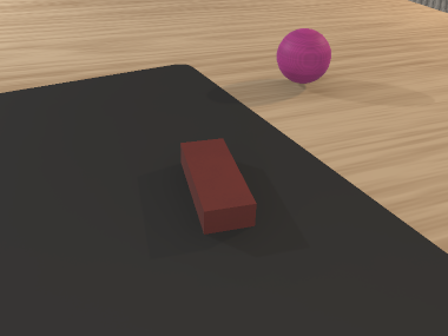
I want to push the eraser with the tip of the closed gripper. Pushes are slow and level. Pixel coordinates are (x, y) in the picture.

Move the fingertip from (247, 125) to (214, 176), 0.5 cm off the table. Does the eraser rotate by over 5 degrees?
Yes
